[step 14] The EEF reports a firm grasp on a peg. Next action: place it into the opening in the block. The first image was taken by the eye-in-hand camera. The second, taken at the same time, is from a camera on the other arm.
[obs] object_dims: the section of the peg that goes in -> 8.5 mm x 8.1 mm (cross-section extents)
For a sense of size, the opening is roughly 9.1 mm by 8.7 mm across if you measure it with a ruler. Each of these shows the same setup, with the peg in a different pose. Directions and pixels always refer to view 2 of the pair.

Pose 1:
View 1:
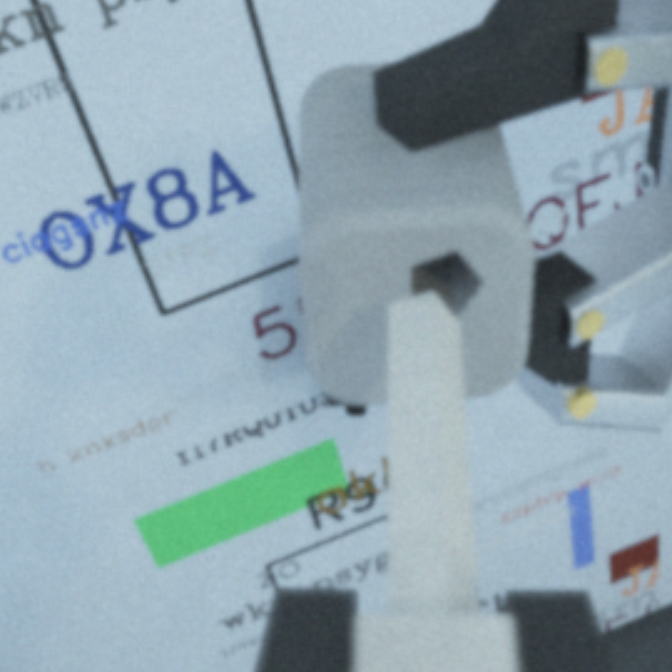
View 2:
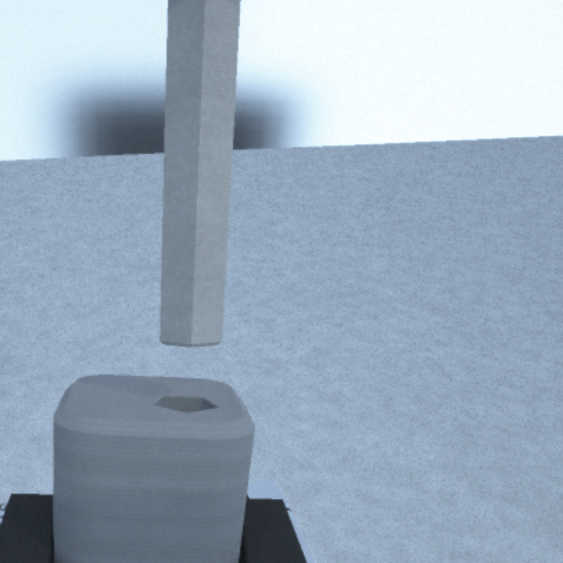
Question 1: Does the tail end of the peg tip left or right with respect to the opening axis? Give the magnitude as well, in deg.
Left, 2 degrees
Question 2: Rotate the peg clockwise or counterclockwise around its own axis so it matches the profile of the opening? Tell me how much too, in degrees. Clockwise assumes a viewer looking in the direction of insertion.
Counterclockwise, 2 degrees
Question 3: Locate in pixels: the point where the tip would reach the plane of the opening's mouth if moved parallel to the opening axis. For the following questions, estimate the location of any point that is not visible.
(186, 396)

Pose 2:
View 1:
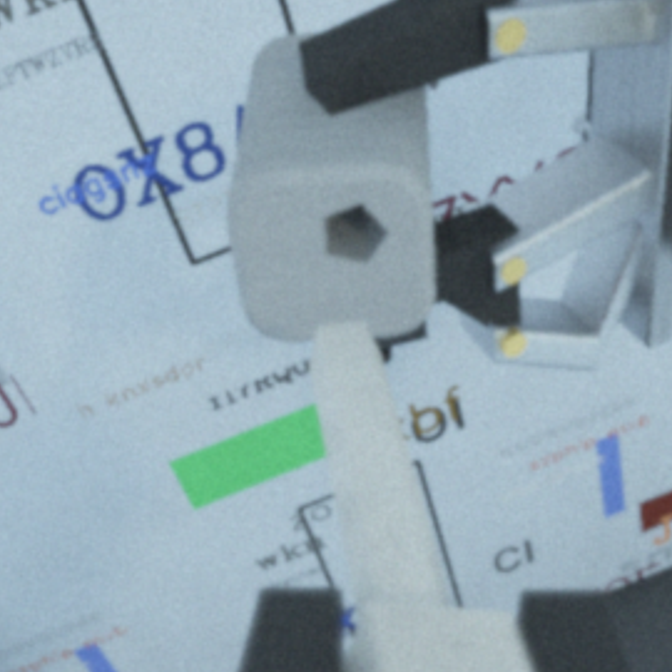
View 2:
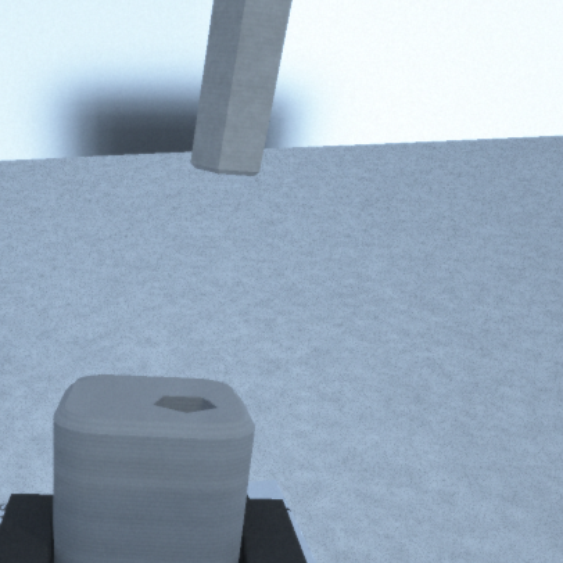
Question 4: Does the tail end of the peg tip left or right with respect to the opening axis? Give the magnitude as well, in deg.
Right, 5 degrees
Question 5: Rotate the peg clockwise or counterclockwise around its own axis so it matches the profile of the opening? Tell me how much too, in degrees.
Counterclockwise, 19 degrees
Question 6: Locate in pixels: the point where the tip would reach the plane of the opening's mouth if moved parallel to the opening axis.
(205, 403)

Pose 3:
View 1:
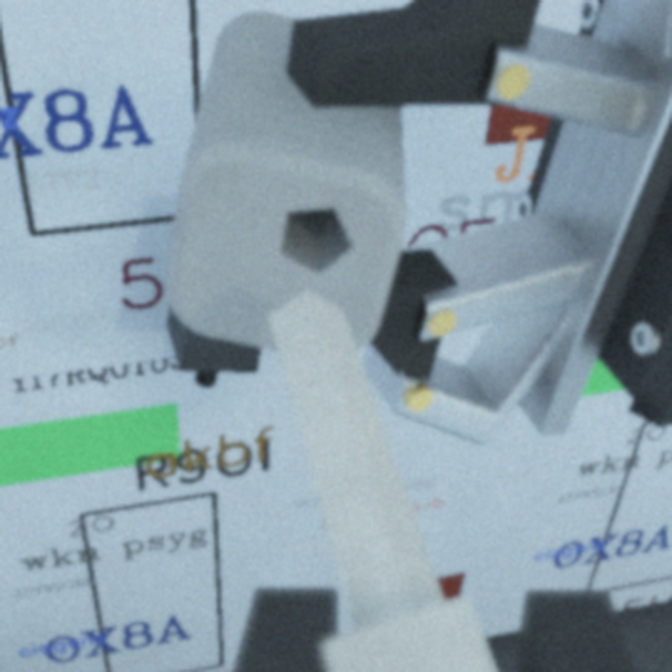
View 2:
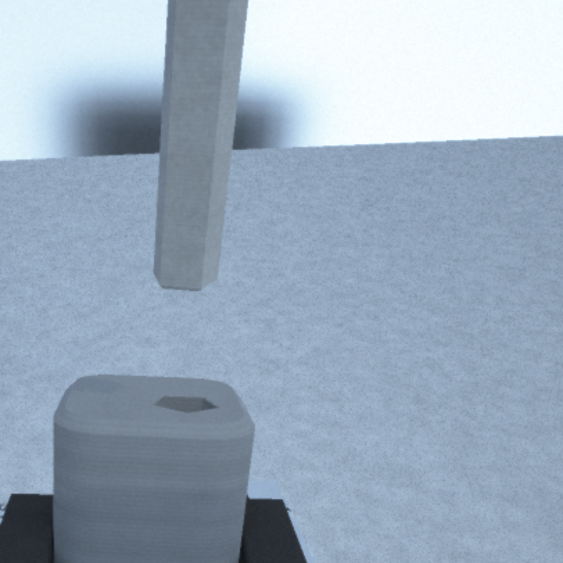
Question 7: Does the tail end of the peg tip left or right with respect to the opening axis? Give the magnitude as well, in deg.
Right, 1 degree
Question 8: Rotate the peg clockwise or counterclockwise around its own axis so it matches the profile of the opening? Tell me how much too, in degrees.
Clockwise, 27 degrees
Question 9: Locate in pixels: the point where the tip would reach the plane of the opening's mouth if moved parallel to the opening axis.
(174, 402)

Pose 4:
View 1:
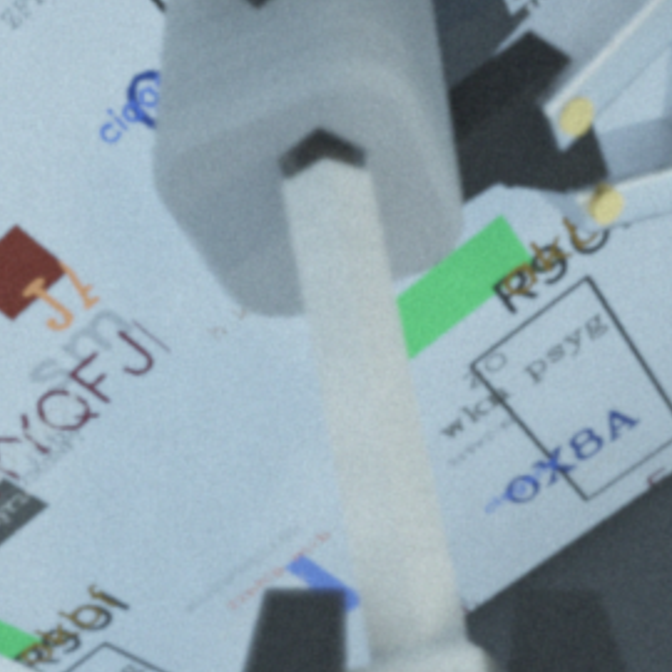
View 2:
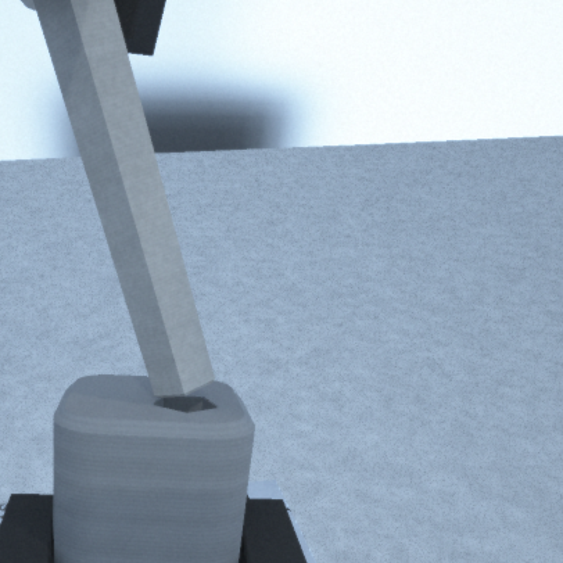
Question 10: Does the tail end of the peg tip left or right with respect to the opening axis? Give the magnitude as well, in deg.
Left, 20 degrees
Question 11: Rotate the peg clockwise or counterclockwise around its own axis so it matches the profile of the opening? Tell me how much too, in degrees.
Counterclockwise, 4 degrees
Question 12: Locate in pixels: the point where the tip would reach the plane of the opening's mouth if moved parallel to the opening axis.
(184, 403)

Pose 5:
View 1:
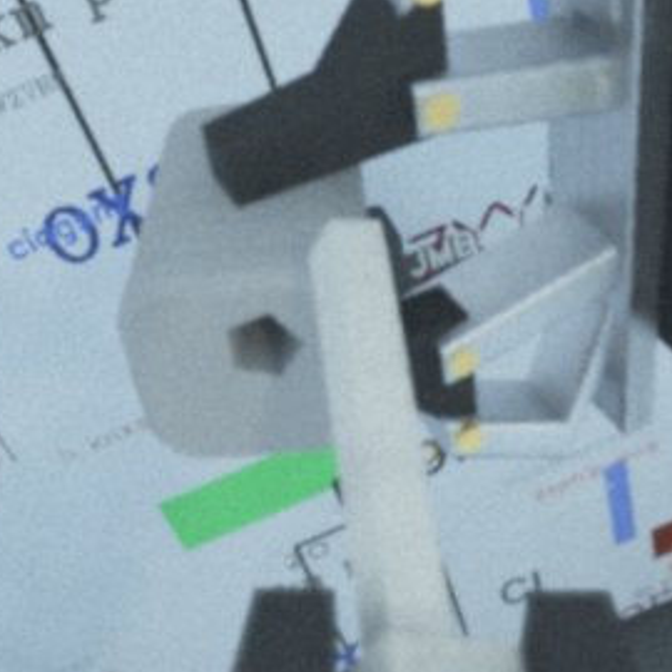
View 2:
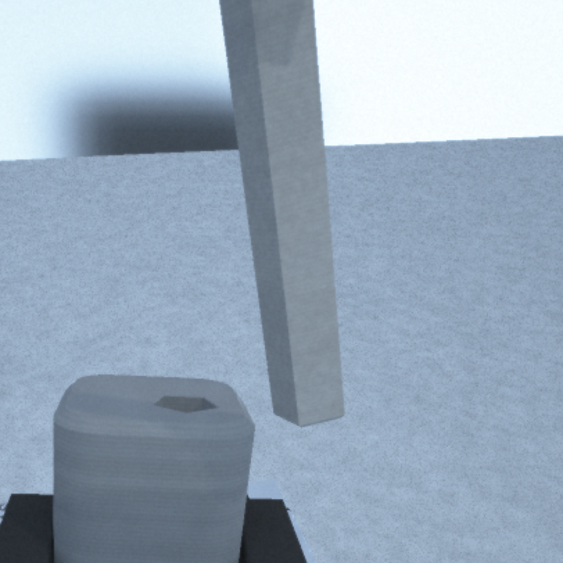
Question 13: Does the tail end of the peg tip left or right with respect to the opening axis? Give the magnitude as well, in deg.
Left, 14 degrees
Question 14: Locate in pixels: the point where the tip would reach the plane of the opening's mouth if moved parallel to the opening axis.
(308, 434)

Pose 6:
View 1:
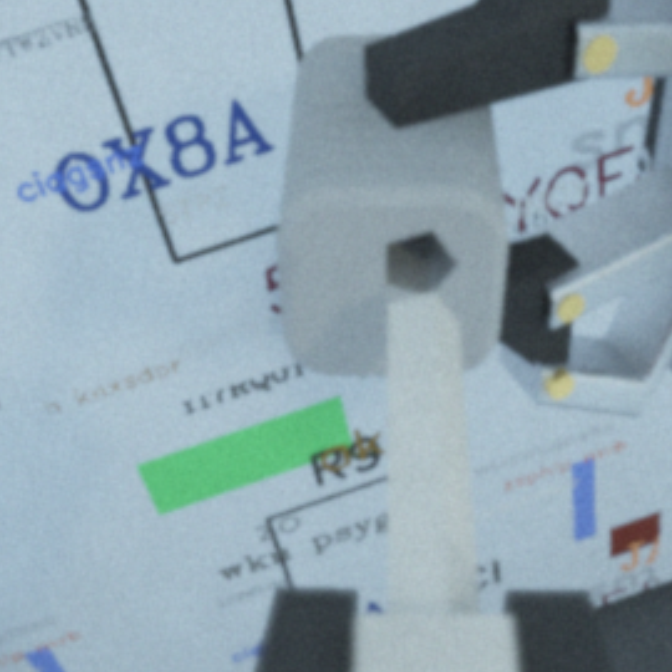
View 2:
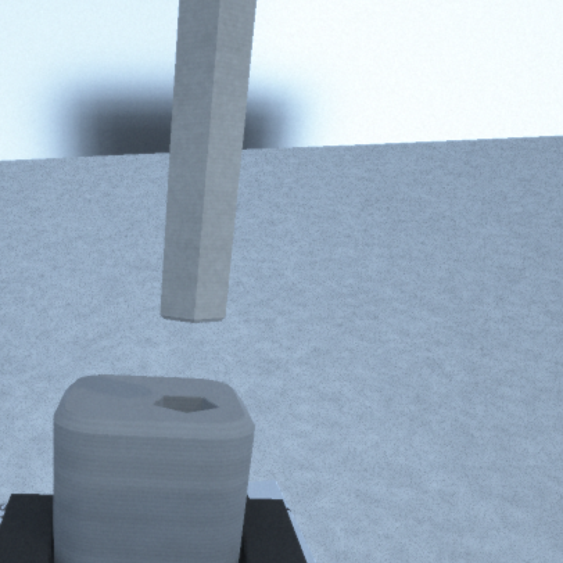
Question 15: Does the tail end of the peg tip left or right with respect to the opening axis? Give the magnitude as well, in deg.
0 degrees
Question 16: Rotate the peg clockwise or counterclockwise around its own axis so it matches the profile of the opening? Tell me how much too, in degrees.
0 degrees
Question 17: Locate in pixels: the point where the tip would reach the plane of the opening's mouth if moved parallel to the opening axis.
(184, 403)
